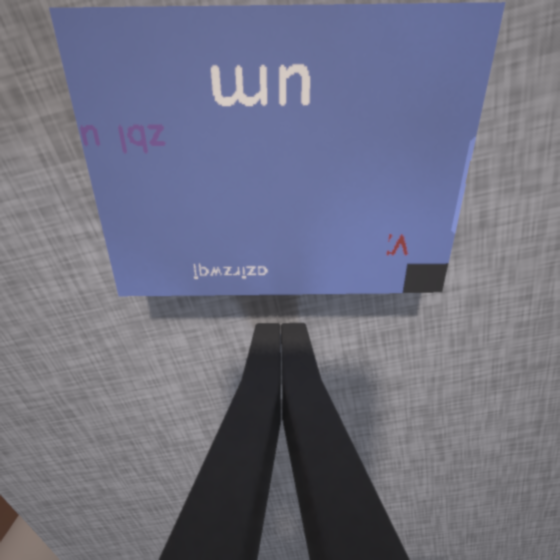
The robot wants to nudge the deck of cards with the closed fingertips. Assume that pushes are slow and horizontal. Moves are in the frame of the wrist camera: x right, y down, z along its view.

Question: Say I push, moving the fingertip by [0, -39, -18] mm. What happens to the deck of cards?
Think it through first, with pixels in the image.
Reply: The push goes from [280, 343] to [281, 216].
In the image, it goes mostly up.
The center of mass is at [278, 170].
The push's line passes through the center of mass.
Pushing up, through the center of mass, slides it with almost no turn.
Answer: It slides along with almost no turn.

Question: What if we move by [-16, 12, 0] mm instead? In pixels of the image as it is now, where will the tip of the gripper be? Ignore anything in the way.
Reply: [232, 380]

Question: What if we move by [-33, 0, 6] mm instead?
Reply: [186, 340]
